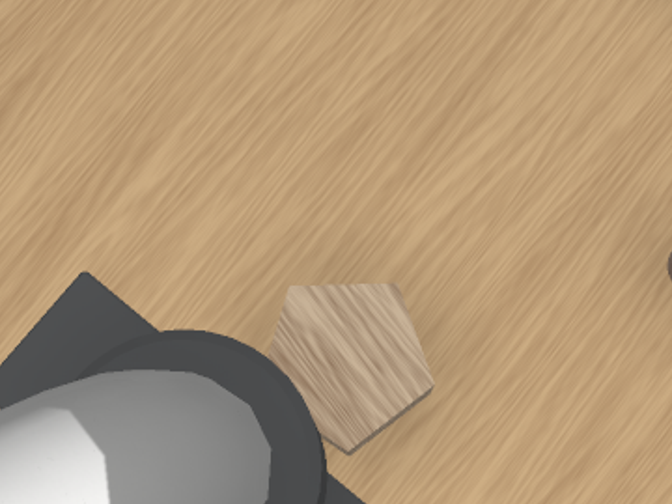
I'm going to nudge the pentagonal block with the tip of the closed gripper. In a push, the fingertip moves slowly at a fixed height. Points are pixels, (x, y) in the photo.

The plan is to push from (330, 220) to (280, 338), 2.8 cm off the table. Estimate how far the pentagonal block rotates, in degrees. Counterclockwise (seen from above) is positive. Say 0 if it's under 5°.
40
